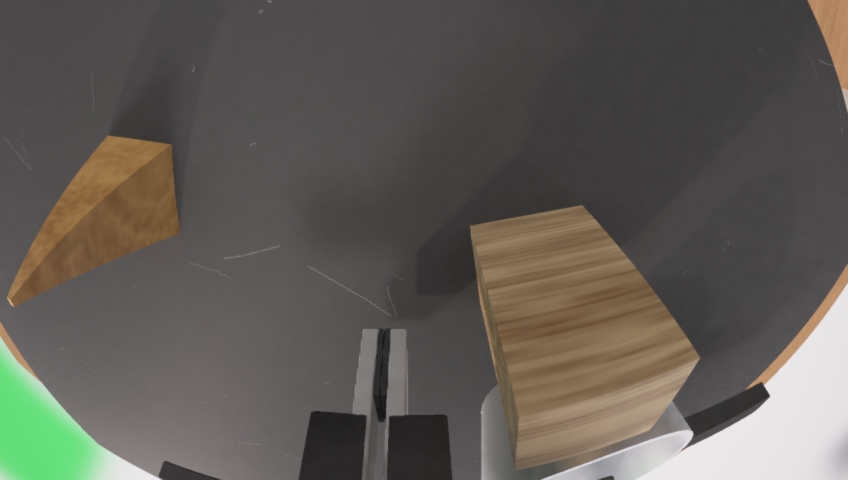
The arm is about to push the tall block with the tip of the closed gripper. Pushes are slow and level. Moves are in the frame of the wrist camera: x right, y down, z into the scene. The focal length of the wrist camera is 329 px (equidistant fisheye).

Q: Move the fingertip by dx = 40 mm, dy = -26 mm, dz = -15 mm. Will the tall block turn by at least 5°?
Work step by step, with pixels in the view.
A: The push goes from (386, 345) to (514, 277).
In the view, it goes mostly right.
The center of mass is at (560, 324). Projected to the push's height, it's at (541, 283).
The push's line passes above the center of mass.
Pushing right, above the center of mass, turns it clockwise.
Answer: Yes.

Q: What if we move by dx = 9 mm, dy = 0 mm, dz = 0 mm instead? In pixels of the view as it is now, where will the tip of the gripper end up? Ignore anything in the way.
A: (411, 345)
